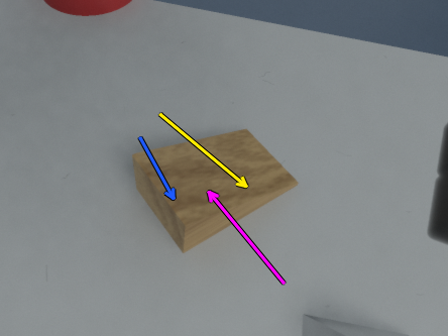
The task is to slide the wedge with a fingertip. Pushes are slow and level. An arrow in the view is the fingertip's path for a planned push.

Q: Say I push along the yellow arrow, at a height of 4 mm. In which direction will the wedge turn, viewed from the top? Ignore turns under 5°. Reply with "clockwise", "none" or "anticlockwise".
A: clockwise
